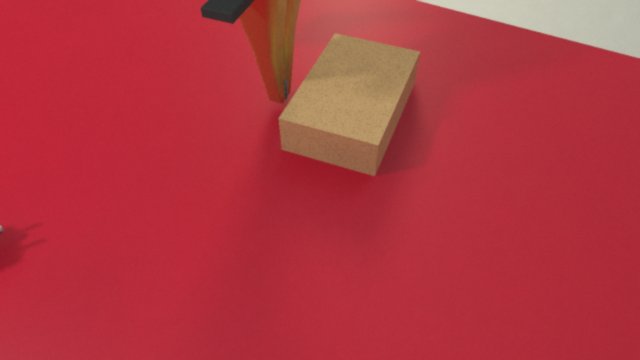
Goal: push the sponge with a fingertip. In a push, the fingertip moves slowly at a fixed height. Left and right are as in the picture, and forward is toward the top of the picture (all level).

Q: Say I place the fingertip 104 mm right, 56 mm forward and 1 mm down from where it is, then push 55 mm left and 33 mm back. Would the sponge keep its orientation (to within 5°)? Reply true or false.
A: false
